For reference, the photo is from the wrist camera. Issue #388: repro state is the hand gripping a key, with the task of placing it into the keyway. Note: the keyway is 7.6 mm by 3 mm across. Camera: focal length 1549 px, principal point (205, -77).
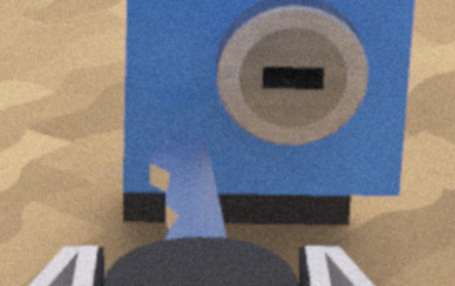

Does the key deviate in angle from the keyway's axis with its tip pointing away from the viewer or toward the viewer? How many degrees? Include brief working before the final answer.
Tip at (174, 142)
30 mm back along its center line: (195, 268)
If it were straight, that would be at (178, 267)
The difference has a component of 3.3 px away from the viewer
At about 8.51 px/mm, that's 3.3 / 8.51 = 0.4 mm
Its rear end leans asin(0.4 / 30) = 1° that way, so its tip points toward the viewer
Final answer: Toward, 1 deg
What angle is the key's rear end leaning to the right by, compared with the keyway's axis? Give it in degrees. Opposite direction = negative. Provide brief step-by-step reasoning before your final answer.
Tip at (174, 142)
30 mm back along its center line: (195, 268)
If it were straight, that would be at (178, 267)
The difference has a component of 16.8 px to the right
At about 9.57 px/mm, that's 16.8 / 9.57 = 1.8 mm
Its rear end leans asin(1.8 / 30) = 3° that way, so its tip points to the left
Final answer: 3
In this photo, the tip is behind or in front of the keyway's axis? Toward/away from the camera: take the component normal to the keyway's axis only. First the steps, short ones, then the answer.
Tip at (174, 142), keyway at (293, 78)
Gap along the axis ≈ 2.0 mm
Pushed straight in, it lands at (174, 135)
Its miss has a component of 42.9 px away from the viewer
Scale that way ≈ 7.44 px/mm
Offset = 42.9 / 7.44 = 5.8 mm
Final answer: Behind
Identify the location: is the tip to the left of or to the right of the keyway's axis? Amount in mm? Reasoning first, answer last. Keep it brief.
Tip at (174, 142), keyway at (293, 78)
Gap along the axis ≈ 2.0 mm
Pushed straight in, it lands at (174, 135)
Its miss has a component of 124.6 px to the left
Scale that way ≈ 8.1 px/mm
Offset = 124.6 / 8.1 = 15.4 mm
Final answer: Left, 15.4 mm
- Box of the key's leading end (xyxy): [165, 131, 183, 152]
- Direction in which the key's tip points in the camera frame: [-0.09, -0.30, 0.95]
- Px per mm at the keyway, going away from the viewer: 7.5
